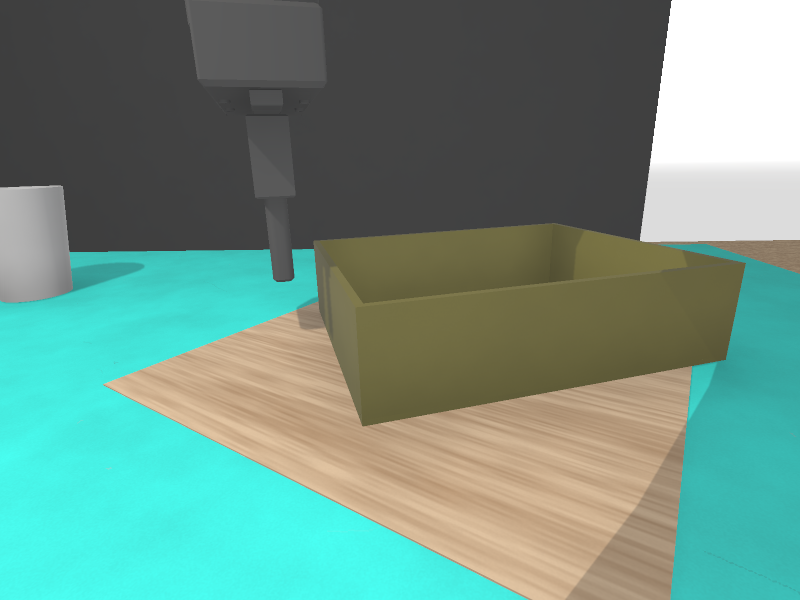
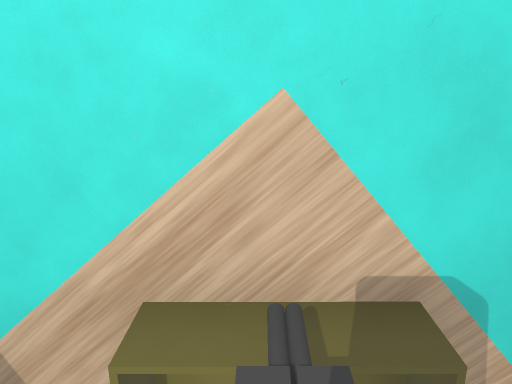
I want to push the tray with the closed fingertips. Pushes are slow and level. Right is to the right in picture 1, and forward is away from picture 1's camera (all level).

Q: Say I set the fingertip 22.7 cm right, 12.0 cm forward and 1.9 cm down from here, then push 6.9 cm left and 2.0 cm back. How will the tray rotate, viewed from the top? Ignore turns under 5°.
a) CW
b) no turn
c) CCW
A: c
